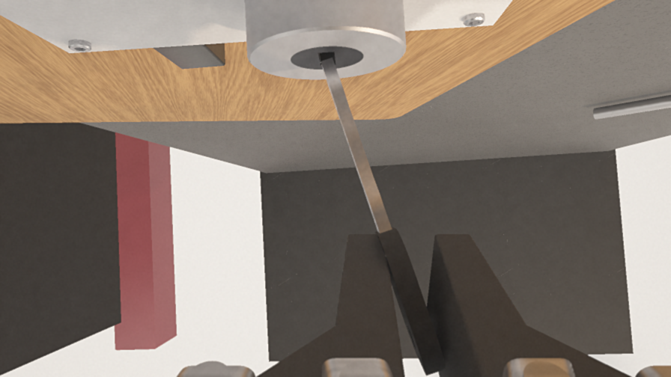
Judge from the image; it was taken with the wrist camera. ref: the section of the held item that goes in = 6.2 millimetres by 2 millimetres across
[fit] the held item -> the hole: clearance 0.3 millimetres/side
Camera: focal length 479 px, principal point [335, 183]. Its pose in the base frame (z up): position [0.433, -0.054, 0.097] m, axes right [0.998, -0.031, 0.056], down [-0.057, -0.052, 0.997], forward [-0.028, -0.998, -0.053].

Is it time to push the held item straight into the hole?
Not yet. Swing the held item's tail end 15° left, pivoting on its leading end. Then guide it straight in.
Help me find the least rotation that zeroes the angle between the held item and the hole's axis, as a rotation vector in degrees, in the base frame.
[0, -15, 0]
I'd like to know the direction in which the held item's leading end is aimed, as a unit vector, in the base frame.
[-0.27, 0.00, -0.96]
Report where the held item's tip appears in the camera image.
[326, 61]
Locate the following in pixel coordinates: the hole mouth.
[327, 58]
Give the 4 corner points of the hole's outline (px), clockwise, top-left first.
[317, 52], [334, 51], [335, 64], [320, 65]
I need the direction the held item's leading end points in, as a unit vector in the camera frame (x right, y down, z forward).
[-0.32, -0.95, 0.06]
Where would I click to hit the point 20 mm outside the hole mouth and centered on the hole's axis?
[333, 178]
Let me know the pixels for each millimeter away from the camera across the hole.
1.9
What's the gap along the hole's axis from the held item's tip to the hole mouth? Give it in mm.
0.4 mm
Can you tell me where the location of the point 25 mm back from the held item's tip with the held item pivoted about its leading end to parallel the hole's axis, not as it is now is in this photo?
[335, 211]
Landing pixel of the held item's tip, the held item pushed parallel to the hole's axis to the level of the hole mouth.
[326, 58]
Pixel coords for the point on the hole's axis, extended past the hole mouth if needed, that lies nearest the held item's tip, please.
[327, 61]
